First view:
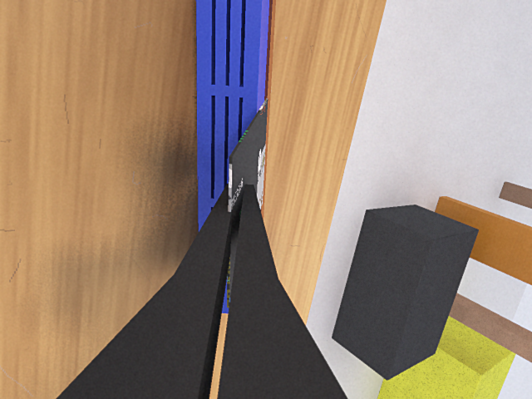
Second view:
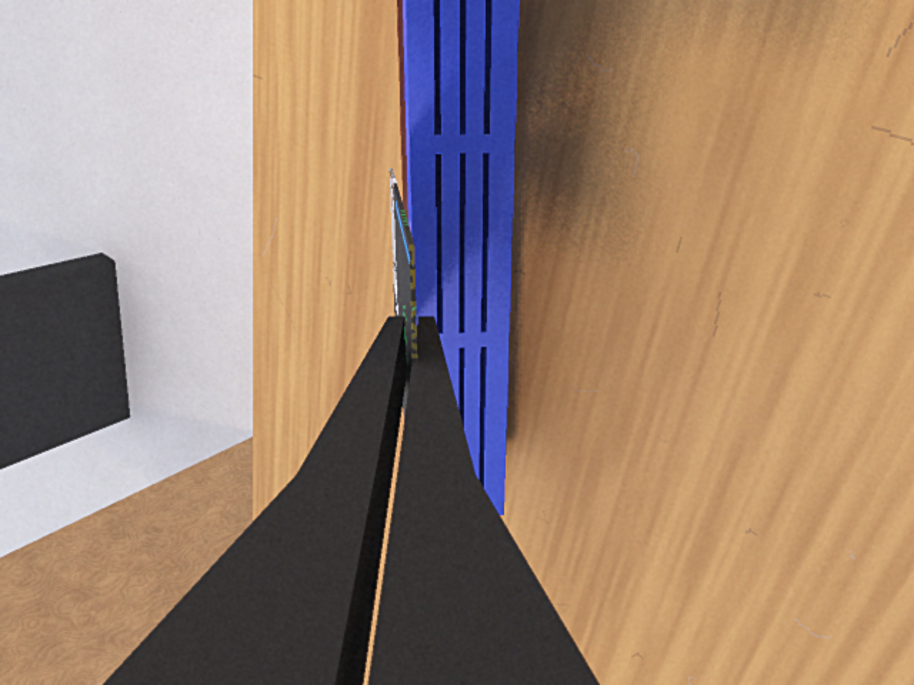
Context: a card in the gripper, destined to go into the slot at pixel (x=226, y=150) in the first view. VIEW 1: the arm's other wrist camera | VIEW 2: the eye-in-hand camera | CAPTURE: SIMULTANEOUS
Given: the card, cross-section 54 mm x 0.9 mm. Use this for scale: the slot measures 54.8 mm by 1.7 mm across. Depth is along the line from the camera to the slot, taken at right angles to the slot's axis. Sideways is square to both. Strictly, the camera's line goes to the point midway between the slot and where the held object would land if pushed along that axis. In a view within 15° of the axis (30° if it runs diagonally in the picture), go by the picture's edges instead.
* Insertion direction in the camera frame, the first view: [0.08, -0.39, 0.92]

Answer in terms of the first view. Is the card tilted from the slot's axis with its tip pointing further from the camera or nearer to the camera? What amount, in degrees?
2 degrees nearer

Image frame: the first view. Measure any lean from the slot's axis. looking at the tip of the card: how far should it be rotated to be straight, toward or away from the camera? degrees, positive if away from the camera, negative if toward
+2°
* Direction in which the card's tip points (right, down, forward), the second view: [-0.12, -0.37, 0.92]
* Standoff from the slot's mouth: 7.2 mm
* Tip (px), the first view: (264, 153)
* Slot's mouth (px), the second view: (462, 247)

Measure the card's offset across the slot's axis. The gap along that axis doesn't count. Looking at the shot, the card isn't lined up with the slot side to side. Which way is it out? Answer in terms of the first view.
Right

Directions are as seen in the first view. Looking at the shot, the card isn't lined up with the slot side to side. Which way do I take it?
Left

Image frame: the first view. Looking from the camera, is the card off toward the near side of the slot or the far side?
Near side
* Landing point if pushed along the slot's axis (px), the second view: (394, 256)
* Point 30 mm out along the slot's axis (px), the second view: (472, 279)
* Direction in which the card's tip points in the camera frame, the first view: [0.12, -0.41, 0.91]
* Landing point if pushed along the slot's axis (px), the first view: (265, 149)
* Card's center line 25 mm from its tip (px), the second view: (398, 289)
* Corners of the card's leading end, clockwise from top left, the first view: (266, 101), (267, 101), (262, 200), (260, 200)
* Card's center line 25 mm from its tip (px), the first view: (257, 171)

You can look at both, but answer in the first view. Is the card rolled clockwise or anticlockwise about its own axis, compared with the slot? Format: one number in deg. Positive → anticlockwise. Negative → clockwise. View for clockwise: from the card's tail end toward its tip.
0

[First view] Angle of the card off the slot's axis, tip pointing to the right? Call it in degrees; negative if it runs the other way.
2
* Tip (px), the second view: (394, 263)
